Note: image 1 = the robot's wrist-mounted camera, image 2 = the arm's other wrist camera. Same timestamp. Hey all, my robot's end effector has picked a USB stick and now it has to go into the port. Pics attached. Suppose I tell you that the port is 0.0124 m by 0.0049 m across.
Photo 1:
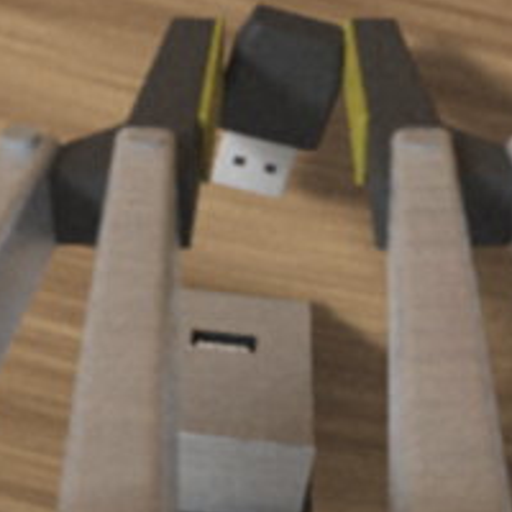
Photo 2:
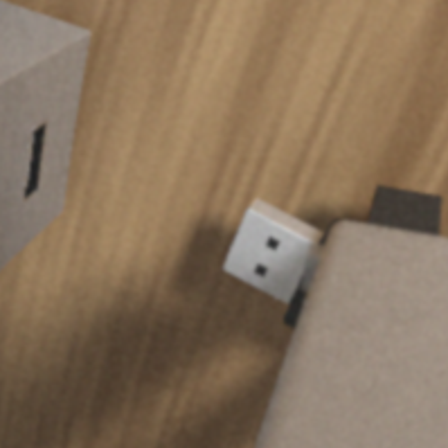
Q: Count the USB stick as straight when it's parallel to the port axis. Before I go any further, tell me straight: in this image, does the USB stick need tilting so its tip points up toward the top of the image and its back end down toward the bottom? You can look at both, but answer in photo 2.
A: No
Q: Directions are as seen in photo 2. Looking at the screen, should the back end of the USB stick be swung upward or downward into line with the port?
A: upward
